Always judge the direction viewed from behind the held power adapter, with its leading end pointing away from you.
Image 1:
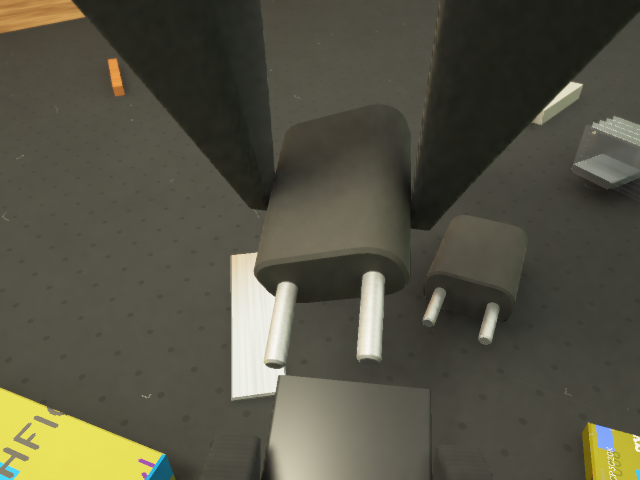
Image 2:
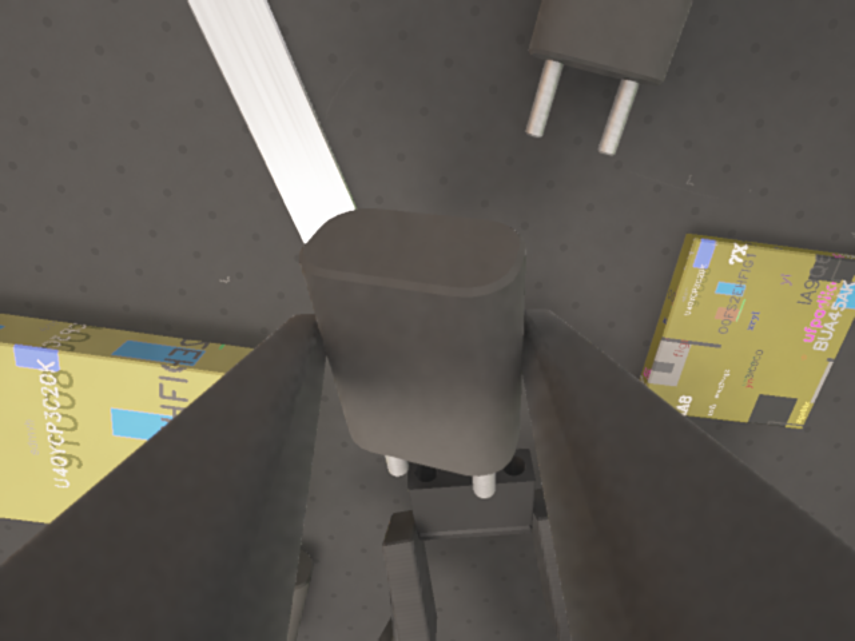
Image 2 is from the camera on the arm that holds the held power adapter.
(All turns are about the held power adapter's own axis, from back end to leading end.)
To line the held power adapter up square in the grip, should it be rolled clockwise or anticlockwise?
Anticlockwise
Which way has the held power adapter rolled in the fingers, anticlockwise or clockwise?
Clockwise
